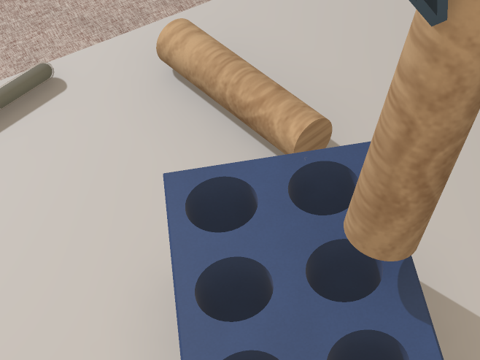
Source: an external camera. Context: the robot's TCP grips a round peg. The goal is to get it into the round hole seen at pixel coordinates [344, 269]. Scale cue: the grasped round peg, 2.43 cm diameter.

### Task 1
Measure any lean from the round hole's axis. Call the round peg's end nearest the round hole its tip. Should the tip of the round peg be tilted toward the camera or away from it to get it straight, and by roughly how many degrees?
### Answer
Away from the camera, 6°
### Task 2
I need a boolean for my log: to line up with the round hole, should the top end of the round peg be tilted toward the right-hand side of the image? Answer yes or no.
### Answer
no
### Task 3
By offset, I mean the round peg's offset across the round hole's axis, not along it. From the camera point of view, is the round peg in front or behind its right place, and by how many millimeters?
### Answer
Behind, 6.1 mm
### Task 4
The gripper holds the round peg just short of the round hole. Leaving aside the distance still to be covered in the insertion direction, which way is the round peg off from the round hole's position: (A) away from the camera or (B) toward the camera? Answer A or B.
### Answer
A
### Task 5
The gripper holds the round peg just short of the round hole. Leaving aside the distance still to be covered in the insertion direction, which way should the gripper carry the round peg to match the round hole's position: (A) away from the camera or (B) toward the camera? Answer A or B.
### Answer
B
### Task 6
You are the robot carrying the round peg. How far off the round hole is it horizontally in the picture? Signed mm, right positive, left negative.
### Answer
+11.5 mm
